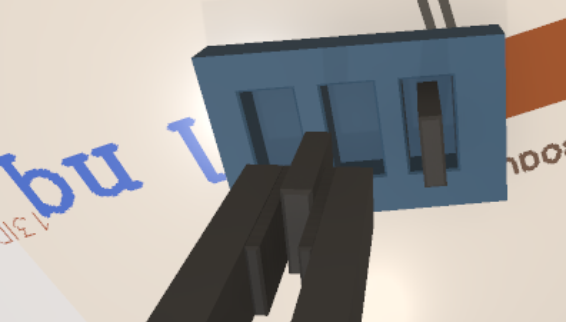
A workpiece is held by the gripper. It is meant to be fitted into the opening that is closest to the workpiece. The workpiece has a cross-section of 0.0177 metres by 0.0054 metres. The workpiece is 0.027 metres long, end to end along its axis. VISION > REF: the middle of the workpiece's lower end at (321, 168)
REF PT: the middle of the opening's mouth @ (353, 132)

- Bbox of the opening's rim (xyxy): [319, 82, 385, 178]
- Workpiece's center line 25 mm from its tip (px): (301, 228)
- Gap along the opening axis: 22 mm
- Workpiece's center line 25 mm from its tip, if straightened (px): (301, 228)
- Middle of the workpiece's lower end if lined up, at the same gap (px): (345, 169)
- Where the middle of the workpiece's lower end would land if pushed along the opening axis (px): (333, 131)

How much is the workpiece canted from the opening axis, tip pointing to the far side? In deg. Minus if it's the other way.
0

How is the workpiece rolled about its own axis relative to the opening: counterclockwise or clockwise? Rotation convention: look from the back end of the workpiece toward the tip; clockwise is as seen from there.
Clockwise

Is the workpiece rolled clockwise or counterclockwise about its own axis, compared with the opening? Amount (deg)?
Clockwise, 7°
